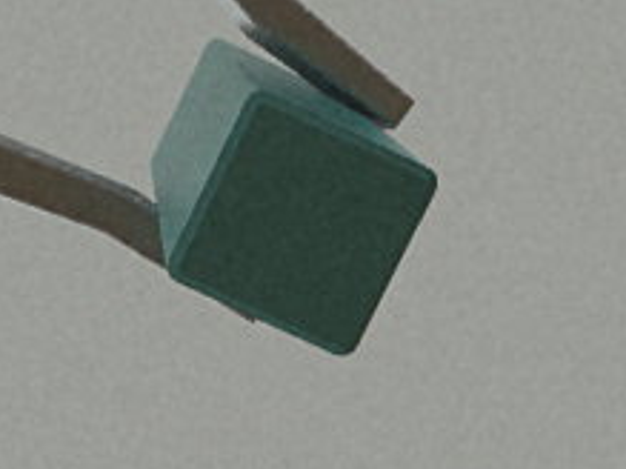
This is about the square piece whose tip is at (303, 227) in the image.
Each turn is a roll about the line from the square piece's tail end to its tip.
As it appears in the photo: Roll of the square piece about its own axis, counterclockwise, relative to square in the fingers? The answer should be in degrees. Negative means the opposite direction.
11
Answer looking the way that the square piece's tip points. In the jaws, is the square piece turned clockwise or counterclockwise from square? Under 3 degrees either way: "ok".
clockwise
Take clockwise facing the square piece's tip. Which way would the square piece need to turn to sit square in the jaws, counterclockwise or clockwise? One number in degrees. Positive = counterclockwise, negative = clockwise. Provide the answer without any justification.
-11
